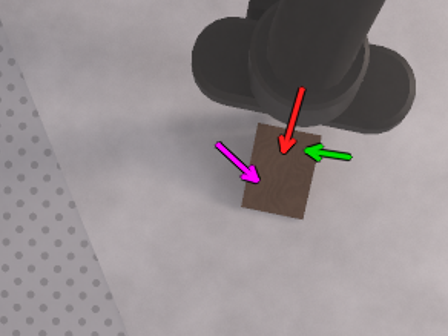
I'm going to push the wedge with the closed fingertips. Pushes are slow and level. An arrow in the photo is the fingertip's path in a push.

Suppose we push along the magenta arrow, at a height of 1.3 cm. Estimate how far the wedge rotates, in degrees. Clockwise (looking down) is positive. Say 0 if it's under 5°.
-23
